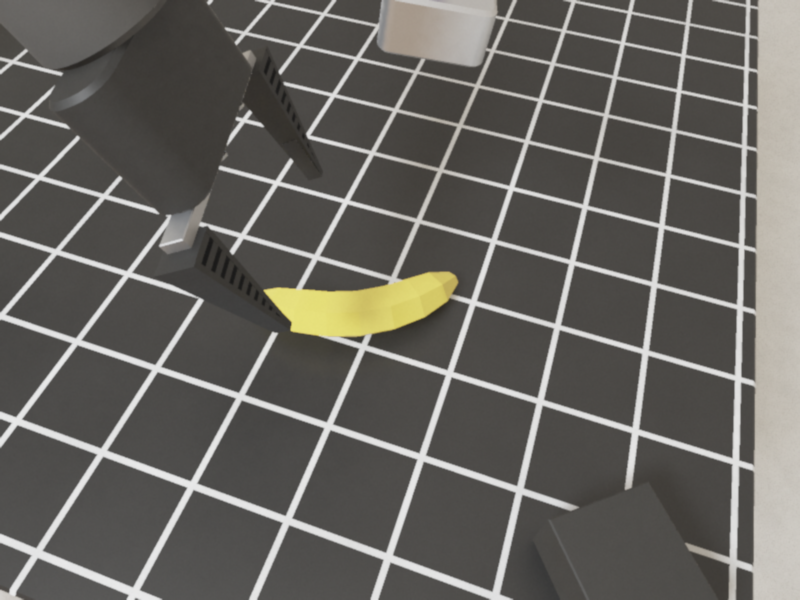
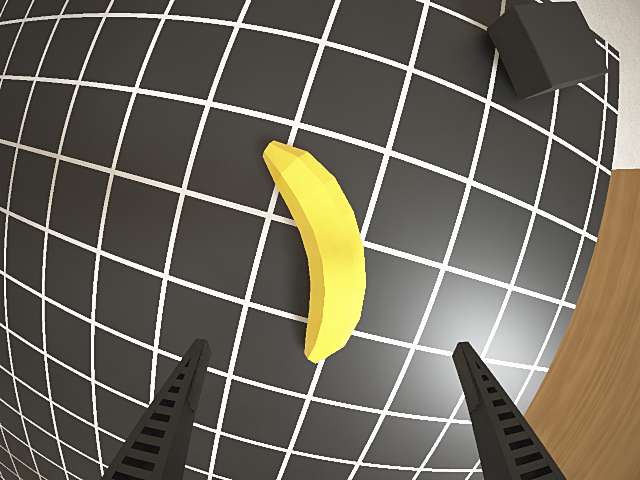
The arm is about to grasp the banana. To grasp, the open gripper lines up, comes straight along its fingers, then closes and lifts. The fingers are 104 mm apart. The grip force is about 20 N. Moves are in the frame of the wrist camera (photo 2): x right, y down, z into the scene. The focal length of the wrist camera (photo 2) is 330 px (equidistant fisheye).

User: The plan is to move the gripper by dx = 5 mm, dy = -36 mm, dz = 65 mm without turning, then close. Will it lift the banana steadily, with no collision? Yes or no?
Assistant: Yes

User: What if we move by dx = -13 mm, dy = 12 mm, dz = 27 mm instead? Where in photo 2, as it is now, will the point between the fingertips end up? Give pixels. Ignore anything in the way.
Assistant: (305, 356)

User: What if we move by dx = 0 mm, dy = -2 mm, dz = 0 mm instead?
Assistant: (335, 347)
